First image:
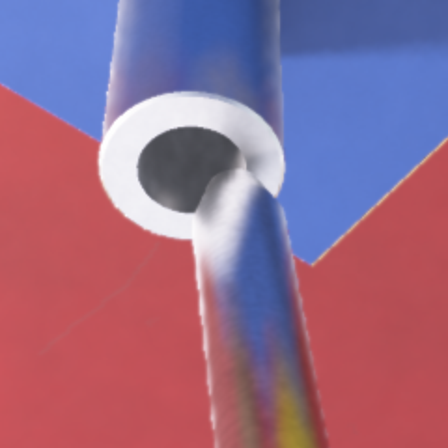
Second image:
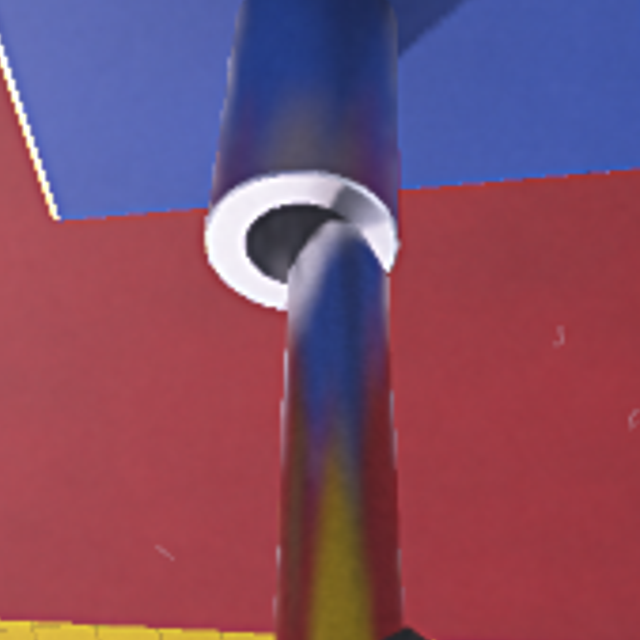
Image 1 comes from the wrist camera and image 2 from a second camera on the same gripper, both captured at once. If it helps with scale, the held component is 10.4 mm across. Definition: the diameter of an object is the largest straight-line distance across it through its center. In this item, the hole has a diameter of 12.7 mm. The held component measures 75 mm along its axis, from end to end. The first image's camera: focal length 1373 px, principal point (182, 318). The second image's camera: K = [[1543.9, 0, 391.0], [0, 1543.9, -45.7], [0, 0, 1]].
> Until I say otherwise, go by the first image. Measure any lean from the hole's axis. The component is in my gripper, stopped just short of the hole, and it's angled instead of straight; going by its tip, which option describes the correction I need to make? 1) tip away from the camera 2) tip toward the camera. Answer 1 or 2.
2
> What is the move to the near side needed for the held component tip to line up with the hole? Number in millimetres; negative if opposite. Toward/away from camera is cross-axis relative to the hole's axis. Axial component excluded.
+0.7
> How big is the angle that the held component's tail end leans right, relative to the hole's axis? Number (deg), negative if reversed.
+5
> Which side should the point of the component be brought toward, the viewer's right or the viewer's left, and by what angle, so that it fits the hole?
The viewer's right, 5°
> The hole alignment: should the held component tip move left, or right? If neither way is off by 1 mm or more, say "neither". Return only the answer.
left
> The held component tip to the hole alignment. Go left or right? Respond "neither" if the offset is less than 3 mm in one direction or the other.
left
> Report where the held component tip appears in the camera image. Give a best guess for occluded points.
(233, 191)
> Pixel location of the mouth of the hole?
(191, 171)
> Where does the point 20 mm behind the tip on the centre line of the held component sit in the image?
(250, 305)
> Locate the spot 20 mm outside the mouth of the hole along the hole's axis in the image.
(186, 288)
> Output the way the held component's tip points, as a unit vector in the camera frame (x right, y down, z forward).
[-0.06, -0.66, 0.75]
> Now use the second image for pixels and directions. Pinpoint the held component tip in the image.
(337, 244)
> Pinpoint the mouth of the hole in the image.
(301, 245)
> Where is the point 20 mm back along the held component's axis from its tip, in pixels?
(338, 377)
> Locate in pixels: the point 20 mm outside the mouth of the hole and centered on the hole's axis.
(291, 389)
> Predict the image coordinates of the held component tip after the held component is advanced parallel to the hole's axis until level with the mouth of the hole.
(338, 227)
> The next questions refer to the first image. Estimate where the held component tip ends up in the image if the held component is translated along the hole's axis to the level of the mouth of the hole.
(233, 177)
